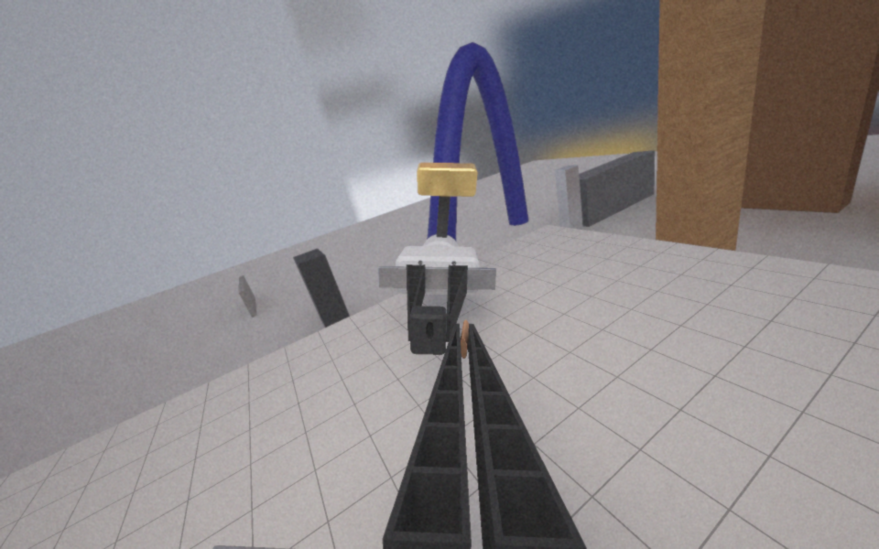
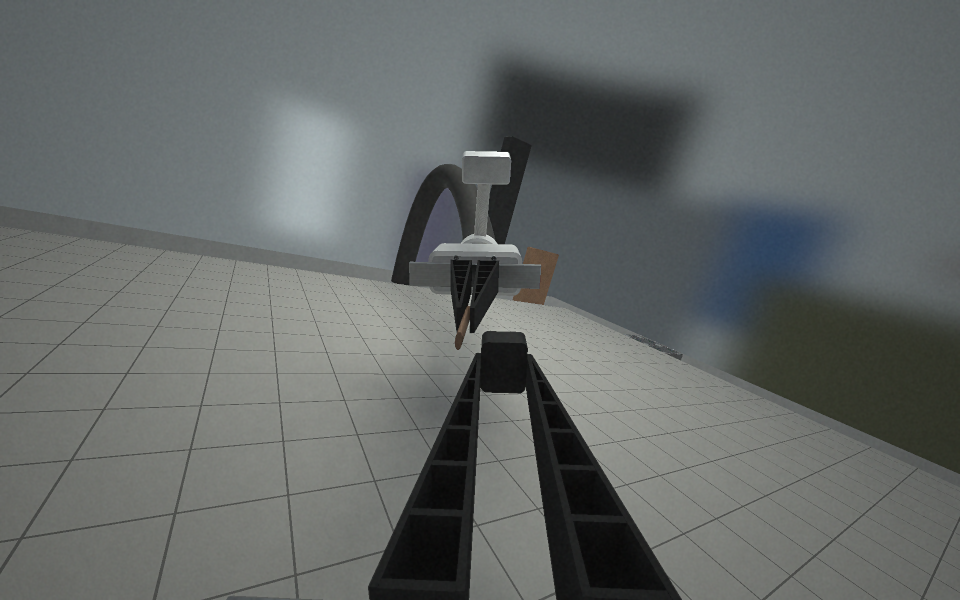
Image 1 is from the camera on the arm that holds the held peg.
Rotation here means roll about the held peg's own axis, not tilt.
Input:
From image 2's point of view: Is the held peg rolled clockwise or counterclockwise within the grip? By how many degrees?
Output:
6° clockwise
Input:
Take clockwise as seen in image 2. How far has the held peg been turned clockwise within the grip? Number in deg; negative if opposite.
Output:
6
